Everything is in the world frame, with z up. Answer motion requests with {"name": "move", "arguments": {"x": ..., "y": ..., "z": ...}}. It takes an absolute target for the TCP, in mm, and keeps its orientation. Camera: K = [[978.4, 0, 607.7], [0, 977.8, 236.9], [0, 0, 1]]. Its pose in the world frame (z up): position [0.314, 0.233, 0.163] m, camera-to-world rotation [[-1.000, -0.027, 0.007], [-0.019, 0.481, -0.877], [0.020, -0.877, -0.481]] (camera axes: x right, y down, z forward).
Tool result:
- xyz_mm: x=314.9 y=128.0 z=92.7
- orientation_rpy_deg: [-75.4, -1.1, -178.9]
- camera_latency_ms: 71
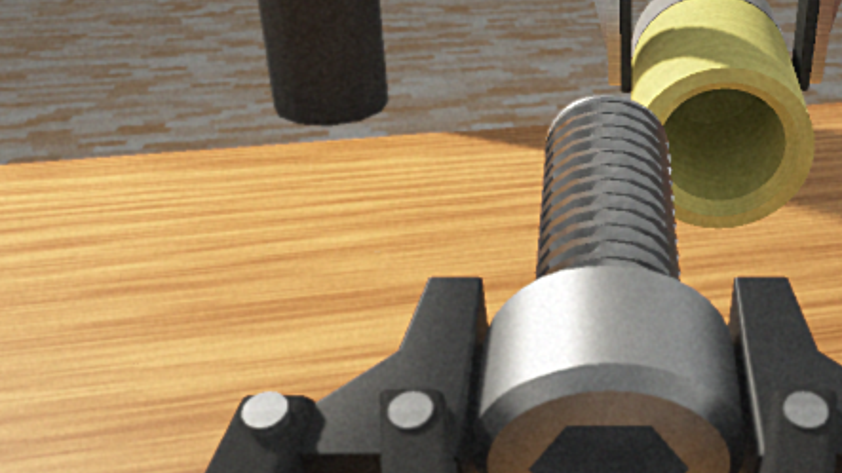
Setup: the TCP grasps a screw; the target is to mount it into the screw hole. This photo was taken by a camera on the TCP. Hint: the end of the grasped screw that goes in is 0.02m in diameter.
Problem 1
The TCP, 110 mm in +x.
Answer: {"name": "move", "arguments": {"x": 424.9, "y": 128.0, "z": 92.7}}
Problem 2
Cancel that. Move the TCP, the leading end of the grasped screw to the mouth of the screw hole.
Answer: {"name": "move", "arguments": {"x": 295.6, "y": 121.4, "z": 89.0}}
